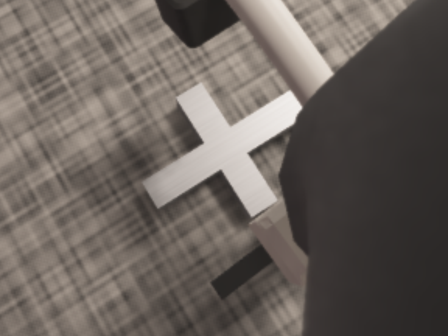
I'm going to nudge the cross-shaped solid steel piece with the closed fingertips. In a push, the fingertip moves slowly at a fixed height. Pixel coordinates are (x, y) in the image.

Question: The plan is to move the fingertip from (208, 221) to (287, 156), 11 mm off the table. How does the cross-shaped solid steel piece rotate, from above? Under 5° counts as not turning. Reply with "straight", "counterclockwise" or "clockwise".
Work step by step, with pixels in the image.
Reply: In the image, it goes mostly right.
The center of mass is at (224, 151).
The push's line passes below the center of mass.
Pushing right, below the center of mass, turns it counterclockwise.
Answer: counterclockwise
